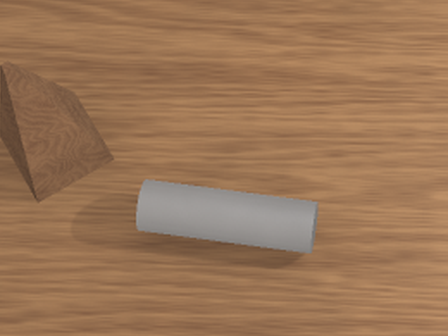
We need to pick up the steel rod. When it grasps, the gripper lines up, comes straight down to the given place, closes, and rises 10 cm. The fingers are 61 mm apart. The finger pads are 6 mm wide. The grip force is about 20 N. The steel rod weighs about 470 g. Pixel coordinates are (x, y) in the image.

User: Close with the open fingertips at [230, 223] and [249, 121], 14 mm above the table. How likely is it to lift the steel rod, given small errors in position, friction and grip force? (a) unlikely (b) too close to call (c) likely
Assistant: a
